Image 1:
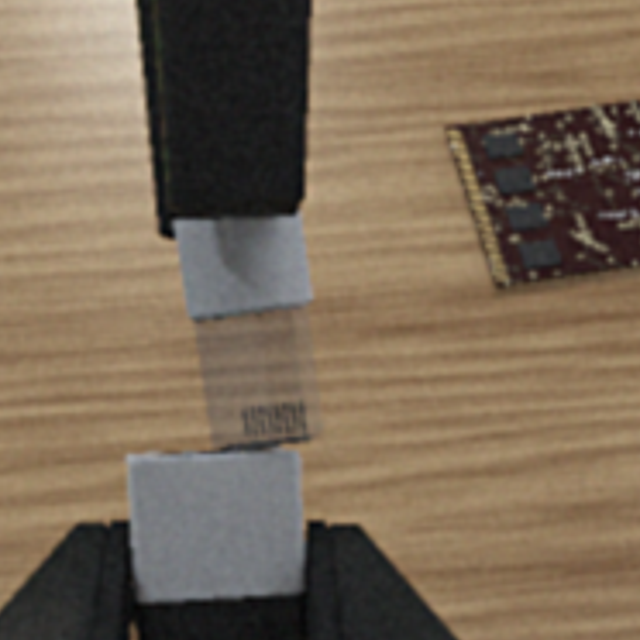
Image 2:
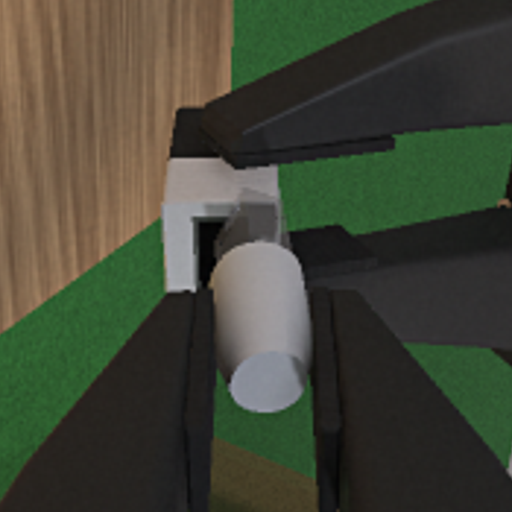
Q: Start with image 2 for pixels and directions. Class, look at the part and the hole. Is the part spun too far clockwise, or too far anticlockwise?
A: clockwise
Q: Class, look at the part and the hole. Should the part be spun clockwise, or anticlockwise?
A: anticlockwise
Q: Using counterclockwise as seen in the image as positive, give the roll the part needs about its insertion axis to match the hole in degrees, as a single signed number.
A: 24
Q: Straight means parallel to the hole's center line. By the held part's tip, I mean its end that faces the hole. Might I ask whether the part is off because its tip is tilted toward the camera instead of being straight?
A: Yes
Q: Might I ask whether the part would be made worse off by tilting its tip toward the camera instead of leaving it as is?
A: Yes
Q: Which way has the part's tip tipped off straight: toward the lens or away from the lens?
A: Toward the lens, by 6°.
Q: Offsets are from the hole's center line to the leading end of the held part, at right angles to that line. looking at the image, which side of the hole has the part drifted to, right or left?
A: right
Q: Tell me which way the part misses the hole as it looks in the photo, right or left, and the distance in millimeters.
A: Right, 4.0 millimeters
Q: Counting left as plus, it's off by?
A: -4.0 mm
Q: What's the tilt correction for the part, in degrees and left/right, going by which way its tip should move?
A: 5° right
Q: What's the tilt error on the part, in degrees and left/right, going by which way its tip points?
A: 5° left
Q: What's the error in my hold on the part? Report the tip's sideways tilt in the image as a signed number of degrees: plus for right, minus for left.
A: -5°
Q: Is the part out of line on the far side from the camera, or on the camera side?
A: On the camera side, 6.8 mm.
